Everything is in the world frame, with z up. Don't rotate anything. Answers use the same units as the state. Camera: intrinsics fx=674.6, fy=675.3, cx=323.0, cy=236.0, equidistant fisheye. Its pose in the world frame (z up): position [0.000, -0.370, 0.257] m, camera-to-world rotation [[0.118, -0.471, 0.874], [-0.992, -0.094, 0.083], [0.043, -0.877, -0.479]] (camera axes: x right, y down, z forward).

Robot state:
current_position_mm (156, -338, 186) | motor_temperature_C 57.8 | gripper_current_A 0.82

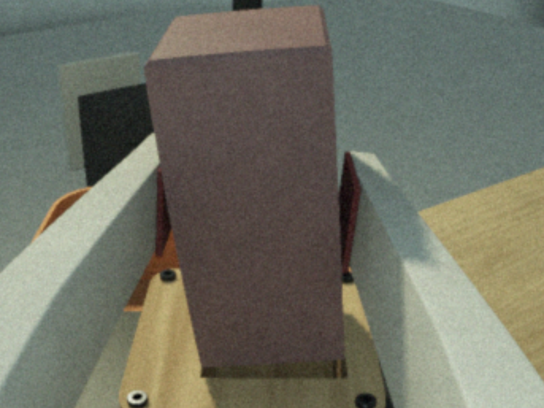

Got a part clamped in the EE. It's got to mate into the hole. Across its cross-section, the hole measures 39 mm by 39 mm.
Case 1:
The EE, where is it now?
(156, -338, 186)
